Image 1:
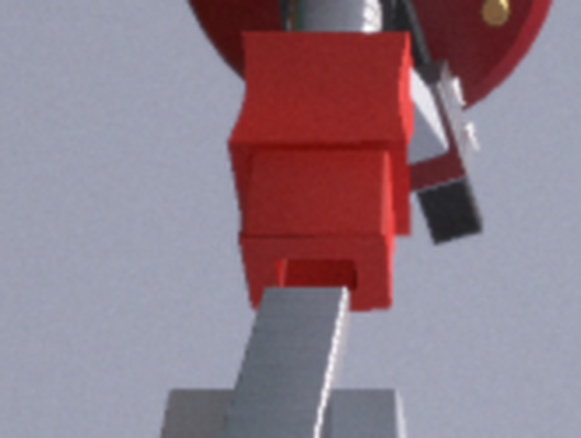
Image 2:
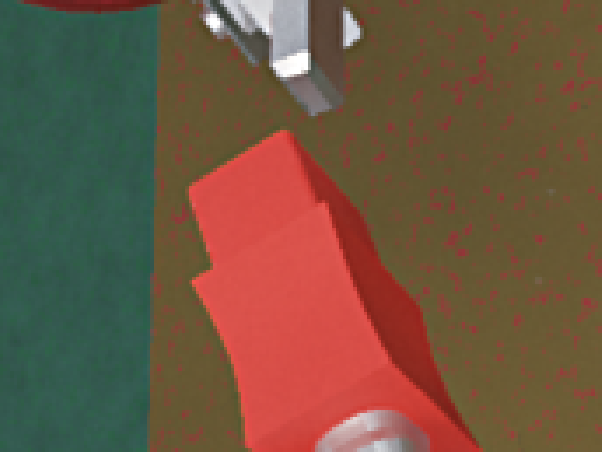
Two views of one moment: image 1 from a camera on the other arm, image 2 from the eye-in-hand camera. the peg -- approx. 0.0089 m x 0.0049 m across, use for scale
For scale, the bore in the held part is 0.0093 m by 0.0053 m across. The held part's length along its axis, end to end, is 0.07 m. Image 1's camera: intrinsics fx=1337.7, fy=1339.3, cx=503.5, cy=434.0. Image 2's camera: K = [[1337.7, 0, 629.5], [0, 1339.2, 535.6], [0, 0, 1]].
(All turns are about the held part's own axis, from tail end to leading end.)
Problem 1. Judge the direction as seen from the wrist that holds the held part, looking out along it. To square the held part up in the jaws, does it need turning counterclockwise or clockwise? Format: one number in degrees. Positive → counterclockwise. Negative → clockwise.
-19

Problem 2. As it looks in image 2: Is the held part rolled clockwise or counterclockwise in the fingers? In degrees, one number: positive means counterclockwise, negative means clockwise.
19
